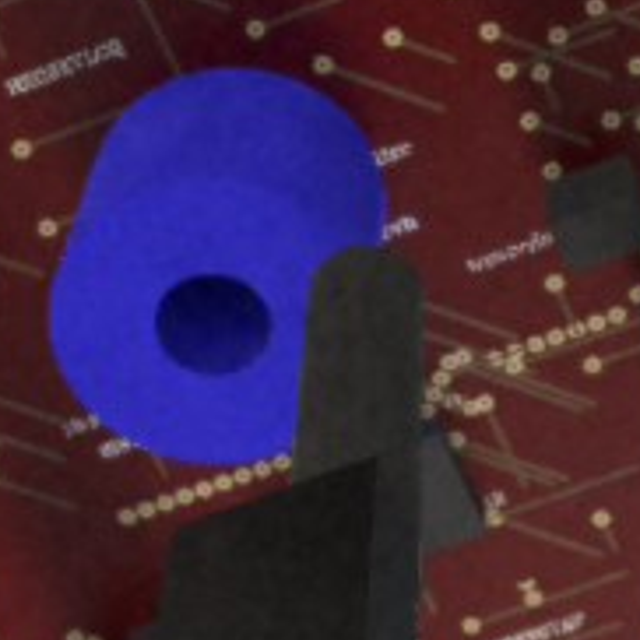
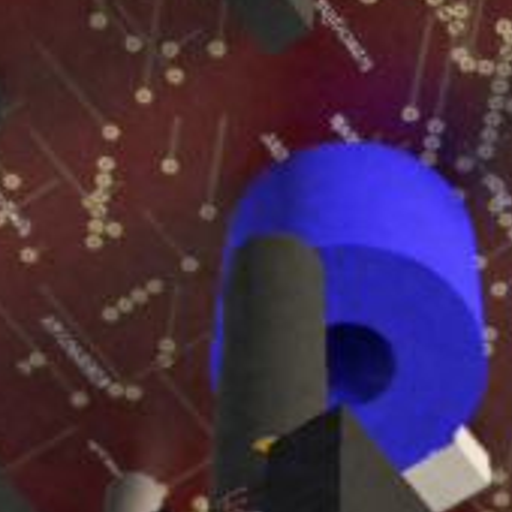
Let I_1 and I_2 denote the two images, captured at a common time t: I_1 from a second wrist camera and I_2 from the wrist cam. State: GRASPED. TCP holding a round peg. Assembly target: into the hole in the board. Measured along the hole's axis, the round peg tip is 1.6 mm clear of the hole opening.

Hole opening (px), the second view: (347, 364)

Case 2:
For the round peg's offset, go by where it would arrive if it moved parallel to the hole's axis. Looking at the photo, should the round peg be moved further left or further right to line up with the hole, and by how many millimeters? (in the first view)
Further left, 8 mm

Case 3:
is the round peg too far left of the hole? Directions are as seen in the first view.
no
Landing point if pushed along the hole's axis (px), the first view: (366, 279)
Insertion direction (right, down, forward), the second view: [0.00, -0.33, 0.94]
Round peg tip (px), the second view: (274, 274)
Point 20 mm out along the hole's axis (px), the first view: (167, 550)

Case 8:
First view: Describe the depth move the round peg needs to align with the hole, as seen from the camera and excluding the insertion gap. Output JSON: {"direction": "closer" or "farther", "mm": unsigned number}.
{"direction": "farther", "mm": 4}

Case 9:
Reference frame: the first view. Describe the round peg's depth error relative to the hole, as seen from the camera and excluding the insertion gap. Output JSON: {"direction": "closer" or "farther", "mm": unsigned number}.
{"direction": "closer", "mm": 4}
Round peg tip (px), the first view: (365, 294)
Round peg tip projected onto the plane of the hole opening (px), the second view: (275, 261)
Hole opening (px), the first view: (213, 324)

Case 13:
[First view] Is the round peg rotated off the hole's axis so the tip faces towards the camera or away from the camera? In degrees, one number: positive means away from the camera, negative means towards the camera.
-2.1

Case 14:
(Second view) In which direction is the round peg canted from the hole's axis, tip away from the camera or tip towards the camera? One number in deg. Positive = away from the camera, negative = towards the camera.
+1.2
